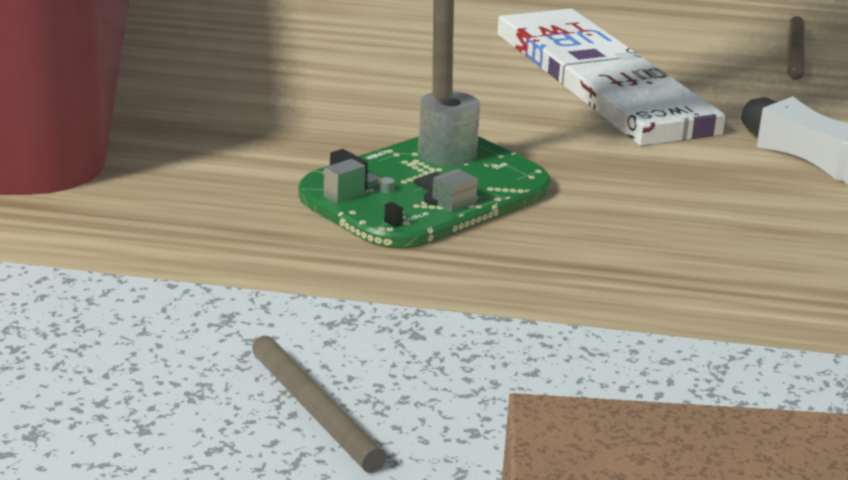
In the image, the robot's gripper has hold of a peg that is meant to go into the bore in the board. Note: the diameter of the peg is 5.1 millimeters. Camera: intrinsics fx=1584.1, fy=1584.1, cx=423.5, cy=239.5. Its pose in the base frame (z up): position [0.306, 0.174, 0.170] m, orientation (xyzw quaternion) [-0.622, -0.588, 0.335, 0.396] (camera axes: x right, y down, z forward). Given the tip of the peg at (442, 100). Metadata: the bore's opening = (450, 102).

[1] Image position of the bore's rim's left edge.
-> (439, 101)
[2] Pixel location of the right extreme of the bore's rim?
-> (461, 102)
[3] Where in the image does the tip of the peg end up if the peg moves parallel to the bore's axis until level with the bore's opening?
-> (442, 101)
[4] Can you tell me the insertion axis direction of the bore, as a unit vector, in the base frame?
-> [0.00, 0.00, -1.00]
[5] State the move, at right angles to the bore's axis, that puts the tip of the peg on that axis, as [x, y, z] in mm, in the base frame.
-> [0.4, 2.0, 0.0]
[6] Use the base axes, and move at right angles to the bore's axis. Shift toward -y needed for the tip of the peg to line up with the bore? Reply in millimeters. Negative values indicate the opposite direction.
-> -2.0
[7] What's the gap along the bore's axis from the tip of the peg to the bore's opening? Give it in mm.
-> 0.2 mm
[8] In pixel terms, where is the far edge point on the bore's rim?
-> (450, 98)
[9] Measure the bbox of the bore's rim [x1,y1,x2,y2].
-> [439, 98, 461, 106]
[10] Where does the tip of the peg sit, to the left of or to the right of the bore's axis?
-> left
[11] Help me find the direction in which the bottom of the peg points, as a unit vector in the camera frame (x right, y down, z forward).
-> [-0.01, 0.88, 0.47]
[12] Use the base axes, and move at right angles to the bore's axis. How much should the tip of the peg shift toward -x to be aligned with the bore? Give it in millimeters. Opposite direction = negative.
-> -0.4
